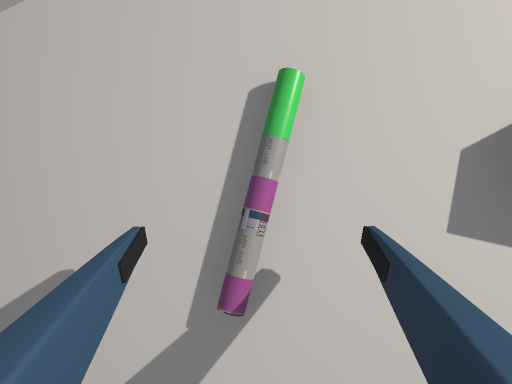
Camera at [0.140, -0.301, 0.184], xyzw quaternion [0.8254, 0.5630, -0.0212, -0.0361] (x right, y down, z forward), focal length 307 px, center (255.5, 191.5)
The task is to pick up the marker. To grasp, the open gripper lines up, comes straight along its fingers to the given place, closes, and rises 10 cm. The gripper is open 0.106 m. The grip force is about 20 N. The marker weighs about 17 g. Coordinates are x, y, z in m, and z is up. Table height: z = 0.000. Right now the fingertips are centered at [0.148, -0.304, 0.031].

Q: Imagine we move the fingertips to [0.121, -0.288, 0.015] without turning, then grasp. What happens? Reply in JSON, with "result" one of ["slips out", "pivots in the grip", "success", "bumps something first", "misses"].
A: {"result": "slips out"}

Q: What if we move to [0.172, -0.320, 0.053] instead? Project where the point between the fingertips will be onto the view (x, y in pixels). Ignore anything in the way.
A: [240, 305]

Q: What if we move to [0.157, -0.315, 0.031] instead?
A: [242, 260]

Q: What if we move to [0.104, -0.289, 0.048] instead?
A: [250, 133]

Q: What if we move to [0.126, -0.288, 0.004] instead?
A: [267, 186]

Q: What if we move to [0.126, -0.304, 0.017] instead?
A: [239, 195]
